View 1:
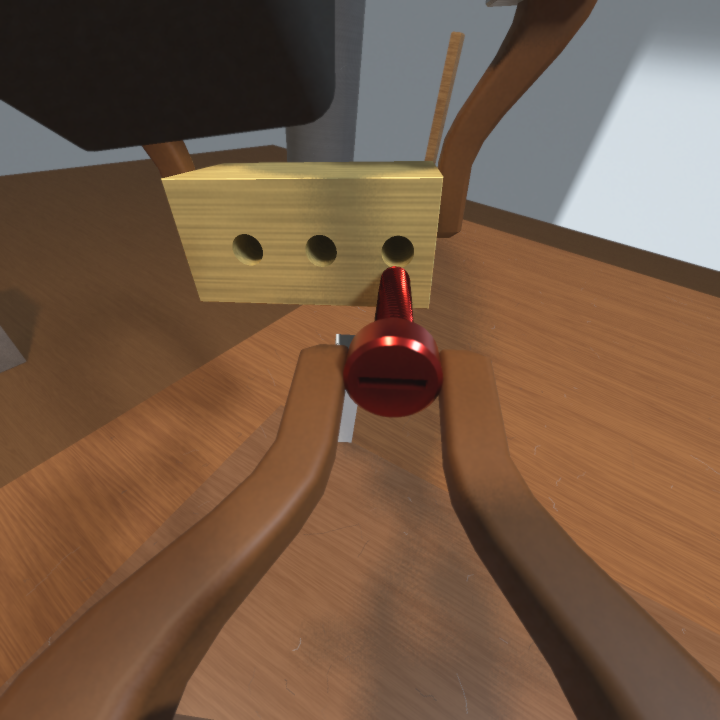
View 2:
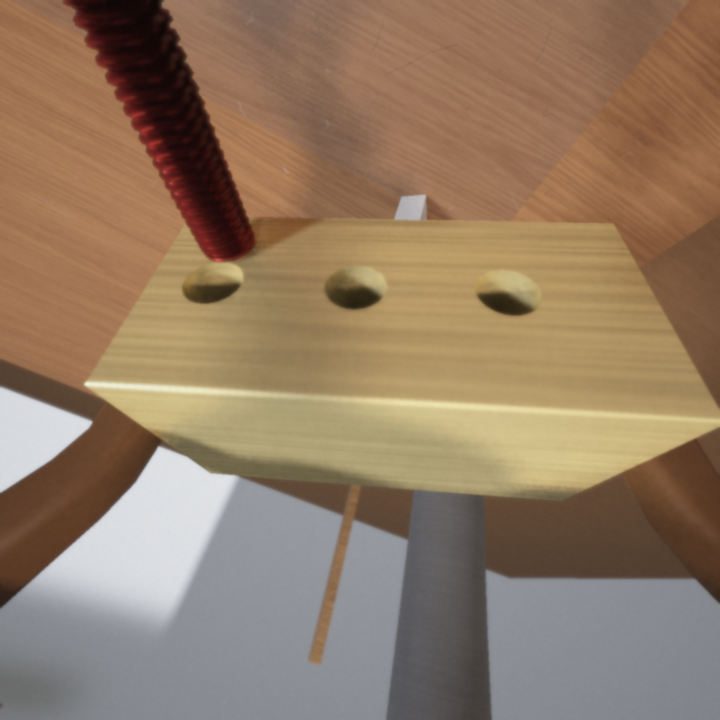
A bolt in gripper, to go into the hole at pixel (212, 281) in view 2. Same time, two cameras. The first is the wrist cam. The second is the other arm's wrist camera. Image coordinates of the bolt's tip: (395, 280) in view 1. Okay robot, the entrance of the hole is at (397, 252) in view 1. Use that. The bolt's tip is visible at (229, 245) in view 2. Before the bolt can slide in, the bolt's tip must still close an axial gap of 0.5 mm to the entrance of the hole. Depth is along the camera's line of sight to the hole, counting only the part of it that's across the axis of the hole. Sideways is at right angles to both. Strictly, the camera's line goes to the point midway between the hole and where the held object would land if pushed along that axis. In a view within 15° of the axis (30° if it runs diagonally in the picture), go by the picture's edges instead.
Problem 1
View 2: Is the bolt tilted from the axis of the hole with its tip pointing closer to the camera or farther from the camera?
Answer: farther

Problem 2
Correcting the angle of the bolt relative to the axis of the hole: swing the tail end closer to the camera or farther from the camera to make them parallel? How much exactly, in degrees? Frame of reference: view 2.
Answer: farther, 1.9 degrees

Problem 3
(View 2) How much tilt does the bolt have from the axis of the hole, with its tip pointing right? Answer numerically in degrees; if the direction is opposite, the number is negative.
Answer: 2.0

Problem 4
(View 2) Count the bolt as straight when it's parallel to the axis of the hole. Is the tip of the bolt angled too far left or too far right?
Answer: Too far right

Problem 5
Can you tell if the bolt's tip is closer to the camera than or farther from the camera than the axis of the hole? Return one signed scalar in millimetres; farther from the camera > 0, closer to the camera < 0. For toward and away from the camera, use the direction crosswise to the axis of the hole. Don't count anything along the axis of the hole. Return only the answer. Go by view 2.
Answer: 5.8

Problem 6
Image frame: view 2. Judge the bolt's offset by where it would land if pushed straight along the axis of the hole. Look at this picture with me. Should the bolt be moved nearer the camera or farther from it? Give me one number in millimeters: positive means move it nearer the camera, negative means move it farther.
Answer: +5.8 mm
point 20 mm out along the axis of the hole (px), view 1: (396, 283)
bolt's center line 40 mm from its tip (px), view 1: (392, 364)
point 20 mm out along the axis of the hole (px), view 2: (122, 109)
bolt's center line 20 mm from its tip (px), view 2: (151, 77)
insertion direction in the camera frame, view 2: [0.03, 0.56, 0.83]
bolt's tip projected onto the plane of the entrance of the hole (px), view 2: (231, 248)
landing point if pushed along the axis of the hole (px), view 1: (395, 279)
